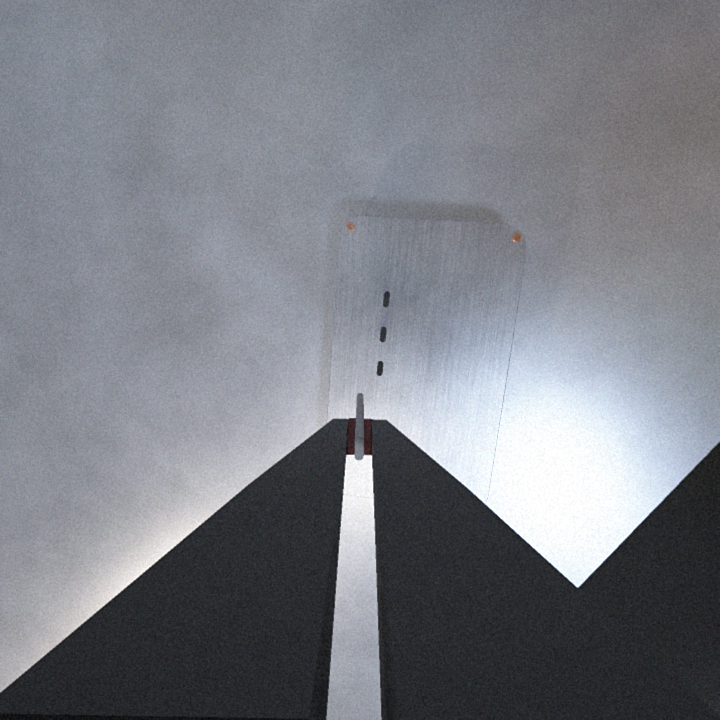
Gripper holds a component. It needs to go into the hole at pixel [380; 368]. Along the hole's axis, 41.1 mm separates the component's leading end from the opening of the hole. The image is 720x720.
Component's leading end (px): (360, 401)
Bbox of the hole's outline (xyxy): [376, 360, 383, 376]
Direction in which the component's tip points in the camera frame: [0.00, -0.21, 0.98]
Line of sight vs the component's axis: 18°
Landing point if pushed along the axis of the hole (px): (371, 378)
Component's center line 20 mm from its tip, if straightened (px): (352, 418)
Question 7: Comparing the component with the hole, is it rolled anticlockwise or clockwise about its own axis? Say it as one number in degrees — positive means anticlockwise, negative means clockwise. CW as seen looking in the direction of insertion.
3
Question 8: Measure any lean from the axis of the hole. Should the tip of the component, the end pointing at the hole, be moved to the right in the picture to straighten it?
Yes
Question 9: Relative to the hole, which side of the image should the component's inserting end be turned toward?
Right
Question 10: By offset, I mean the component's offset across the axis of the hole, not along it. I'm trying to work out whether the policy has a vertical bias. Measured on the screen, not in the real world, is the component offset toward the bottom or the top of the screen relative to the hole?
Bottom
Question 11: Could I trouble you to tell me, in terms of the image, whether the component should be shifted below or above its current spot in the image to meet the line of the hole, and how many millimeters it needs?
Above, 5.1 mm
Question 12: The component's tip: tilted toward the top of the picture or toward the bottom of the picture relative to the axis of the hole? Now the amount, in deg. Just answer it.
1° up
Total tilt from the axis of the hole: 8°
